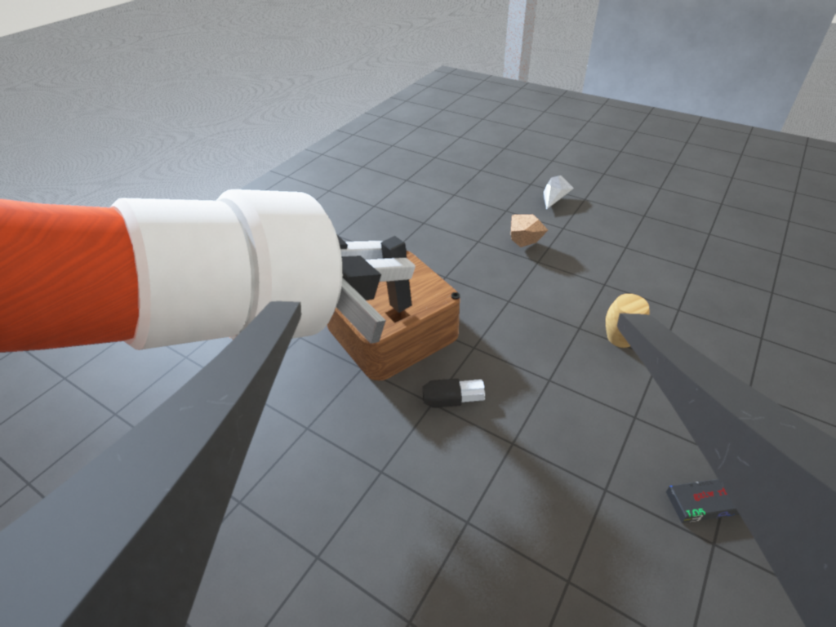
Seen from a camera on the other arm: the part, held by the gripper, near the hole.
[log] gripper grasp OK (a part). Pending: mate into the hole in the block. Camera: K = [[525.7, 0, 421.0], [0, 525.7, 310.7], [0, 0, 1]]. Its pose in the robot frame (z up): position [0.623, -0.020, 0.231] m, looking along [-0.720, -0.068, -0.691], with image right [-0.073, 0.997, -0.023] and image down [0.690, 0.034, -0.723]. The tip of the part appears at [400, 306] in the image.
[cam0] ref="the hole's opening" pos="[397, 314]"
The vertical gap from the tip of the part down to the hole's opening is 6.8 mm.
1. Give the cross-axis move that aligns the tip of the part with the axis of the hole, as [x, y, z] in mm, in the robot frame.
[0.5, -2.5, 0.0]

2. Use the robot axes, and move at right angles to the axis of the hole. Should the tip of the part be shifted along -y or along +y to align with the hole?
-y

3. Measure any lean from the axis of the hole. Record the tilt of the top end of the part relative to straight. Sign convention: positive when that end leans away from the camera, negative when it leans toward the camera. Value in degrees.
2.2°

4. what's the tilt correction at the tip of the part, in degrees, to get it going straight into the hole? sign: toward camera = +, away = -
-2.2°

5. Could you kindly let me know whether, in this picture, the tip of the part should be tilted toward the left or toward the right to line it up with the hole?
The tip should be tilted toward the left.

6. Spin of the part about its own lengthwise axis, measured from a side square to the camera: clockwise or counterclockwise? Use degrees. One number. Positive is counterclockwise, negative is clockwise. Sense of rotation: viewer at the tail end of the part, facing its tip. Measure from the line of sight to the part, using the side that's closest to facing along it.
30.6

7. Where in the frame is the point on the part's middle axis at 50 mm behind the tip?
[392, 242]

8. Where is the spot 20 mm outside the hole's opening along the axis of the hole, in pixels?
[395, 291]

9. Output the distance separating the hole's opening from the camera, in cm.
34.7 cm

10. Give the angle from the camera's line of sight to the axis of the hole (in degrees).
46.1 deg

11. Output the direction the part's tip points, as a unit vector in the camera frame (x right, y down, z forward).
[0.07, 0.74, 0.66]

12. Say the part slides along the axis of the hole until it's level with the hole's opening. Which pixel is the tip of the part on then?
[401, 313]

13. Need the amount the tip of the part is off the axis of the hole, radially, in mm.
3 mm
